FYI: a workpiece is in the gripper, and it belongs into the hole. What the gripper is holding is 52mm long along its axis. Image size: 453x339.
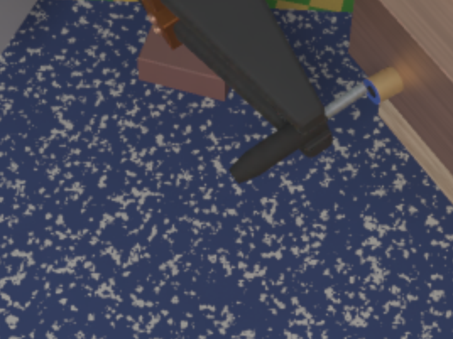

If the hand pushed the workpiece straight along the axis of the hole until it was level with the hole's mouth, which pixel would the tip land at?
[369, 84]
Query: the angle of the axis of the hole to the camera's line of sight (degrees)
67
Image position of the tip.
[365, 86]
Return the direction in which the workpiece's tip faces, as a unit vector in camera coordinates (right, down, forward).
[0.83, -0.53, 0.19]
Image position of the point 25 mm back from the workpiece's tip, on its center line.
[303, 129]
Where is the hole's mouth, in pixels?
[371, 91]
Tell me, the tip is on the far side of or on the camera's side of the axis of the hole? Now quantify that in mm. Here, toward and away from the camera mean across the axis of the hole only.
1 mm to the camera's side
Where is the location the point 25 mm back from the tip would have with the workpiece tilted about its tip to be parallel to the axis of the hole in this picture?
[302, 120]
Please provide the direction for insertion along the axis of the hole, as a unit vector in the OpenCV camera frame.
[0.84, -0.40, 0.36]
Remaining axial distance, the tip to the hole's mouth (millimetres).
2 mm
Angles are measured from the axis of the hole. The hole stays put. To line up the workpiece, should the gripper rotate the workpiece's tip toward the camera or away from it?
Rotate the tip 11° away from the camera.
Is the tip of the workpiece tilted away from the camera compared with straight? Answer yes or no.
no
